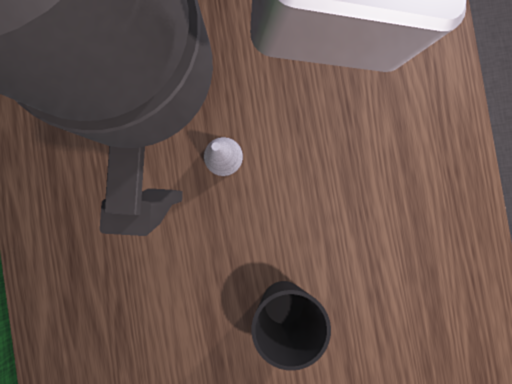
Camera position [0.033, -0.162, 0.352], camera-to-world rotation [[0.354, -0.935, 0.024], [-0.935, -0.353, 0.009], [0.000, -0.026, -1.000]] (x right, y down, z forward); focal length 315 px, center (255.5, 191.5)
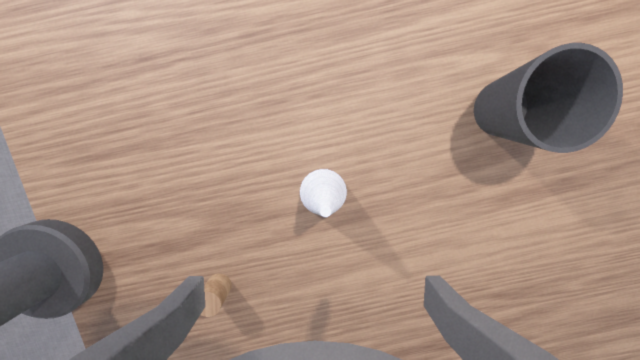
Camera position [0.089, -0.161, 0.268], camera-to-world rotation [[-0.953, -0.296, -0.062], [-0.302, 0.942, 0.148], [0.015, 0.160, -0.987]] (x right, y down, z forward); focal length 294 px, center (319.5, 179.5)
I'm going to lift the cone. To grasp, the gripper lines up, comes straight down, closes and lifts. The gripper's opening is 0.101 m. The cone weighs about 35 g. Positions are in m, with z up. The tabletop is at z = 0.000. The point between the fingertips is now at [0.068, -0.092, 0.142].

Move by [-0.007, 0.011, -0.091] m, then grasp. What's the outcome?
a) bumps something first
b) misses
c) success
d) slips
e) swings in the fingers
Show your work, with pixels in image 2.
Open fingertips: [254, 243] and [384, 243]
Their height above the table: 0.051 m
Way in: clear.
Between the pads: nothing. They close 0.014 m to the side of it.
Answer: b

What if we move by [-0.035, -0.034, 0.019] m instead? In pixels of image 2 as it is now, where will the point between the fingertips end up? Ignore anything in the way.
[426, 265]

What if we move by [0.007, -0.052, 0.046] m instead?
[345, 208]
